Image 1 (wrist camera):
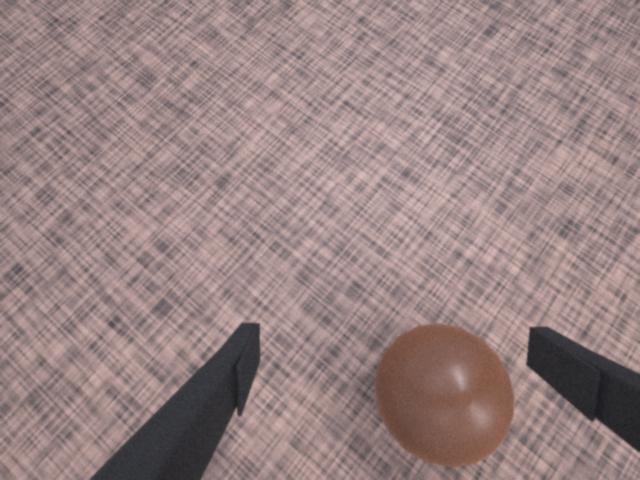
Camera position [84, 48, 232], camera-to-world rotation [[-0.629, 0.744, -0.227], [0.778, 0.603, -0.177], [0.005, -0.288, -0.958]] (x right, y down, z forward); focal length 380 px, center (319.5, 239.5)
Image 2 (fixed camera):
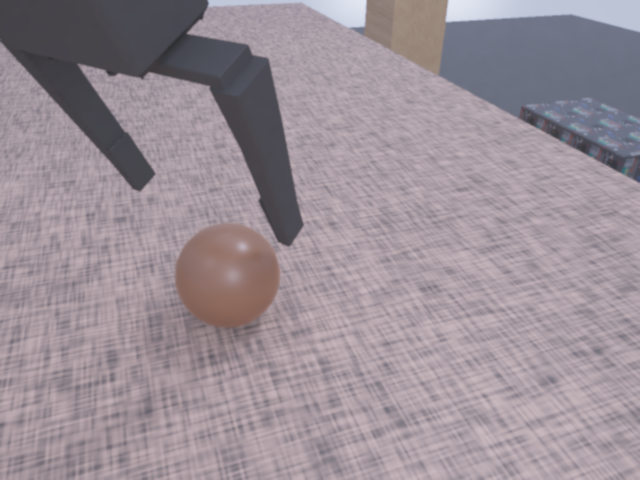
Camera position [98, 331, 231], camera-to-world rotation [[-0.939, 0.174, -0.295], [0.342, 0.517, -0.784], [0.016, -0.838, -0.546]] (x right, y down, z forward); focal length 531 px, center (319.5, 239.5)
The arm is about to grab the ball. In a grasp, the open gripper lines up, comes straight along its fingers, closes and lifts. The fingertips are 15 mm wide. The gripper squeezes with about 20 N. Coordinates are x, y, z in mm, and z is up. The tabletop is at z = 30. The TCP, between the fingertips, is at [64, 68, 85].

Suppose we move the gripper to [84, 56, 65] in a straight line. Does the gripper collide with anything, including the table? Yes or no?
Yes
